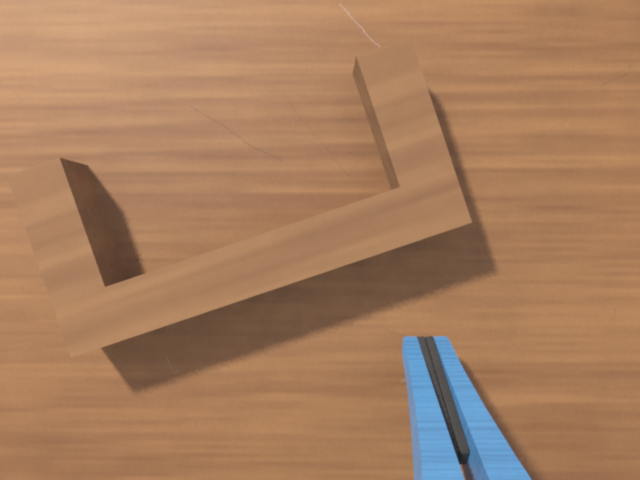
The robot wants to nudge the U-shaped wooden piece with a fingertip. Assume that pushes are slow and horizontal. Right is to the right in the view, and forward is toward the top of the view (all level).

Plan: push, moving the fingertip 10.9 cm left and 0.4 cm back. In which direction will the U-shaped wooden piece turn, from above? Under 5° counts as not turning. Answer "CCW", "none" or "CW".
none

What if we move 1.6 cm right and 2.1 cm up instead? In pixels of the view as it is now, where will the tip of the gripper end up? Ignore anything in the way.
(514, 364)
